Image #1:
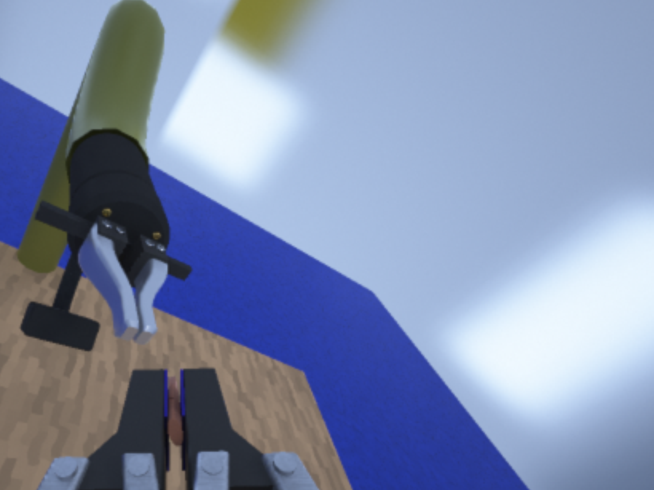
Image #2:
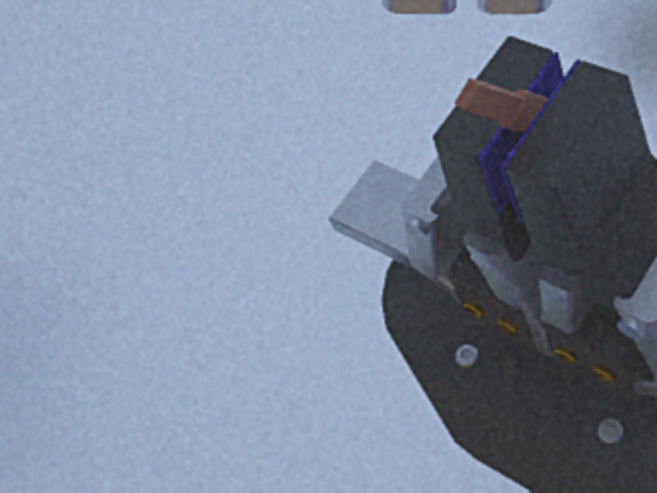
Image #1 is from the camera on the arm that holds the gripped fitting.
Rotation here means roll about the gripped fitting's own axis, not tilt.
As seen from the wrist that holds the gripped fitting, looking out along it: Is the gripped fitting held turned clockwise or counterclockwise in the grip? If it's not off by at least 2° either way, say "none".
Counterclockwise
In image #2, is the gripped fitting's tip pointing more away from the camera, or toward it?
Toward
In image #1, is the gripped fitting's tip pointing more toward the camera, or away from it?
Away
